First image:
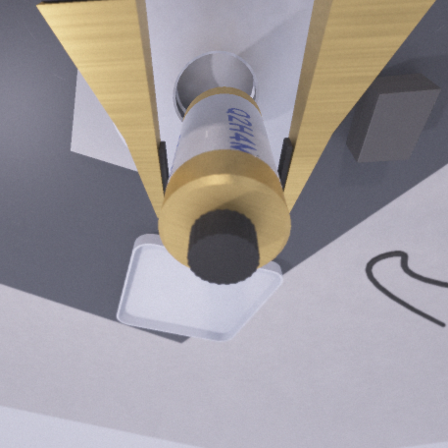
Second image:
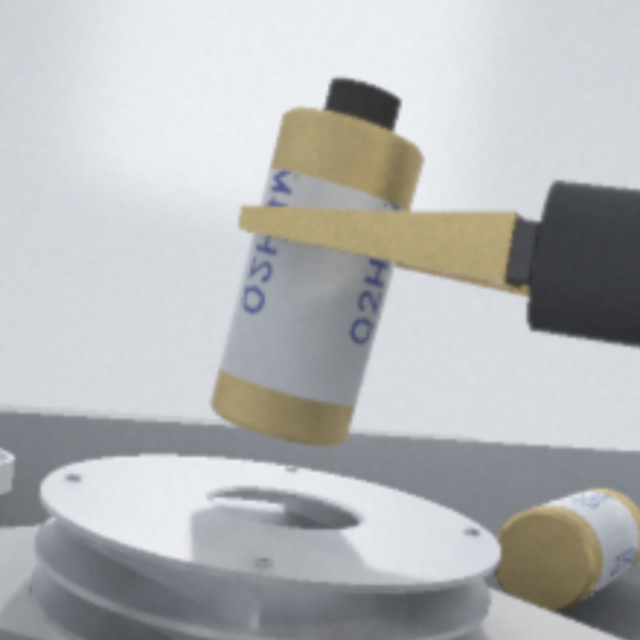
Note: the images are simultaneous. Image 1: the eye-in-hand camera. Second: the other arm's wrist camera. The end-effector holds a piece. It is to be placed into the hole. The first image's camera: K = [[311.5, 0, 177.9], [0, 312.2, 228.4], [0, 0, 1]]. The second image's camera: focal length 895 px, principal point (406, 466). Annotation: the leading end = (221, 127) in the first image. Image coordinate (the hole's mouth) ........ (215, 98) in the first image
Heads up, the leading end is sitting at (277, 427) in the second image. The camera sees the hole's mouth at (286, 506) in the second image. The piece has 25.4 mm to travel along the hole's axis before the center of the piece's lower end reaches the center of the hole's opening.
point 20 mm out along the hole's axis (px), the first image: (215, 112)
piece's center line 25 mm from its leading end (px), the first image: (221, 146)
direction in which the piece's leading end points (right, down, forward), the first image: [0.10, -0.64, 0.76]
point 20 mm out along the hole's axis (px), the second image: (296, 446)
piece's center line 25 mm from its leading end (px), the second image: (297, 351)
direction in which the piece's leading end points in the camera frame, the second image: [-0.28, 0.95, 0.16]
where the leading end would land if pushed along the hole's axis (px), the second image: (265, 504)
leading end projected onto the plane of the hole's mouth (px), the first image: (220, 107)
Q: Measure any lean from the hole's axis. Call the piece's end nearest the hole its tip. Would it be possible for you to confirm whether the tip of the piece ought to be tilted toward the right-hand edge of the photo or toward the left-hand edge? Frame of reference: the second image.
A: It ought to be tilted toward the right-hand edge.
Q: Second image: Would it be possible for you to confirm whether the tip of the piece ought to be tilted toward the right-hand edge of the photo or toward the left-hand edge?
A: It ought to be tilted toward the right-hand edge.
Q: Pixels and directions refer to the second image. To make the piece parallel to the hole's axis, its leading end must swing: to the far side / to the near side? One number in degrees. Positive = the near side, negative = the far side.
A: 1
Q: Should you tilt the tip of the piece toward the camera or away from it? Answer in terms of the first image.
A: toward
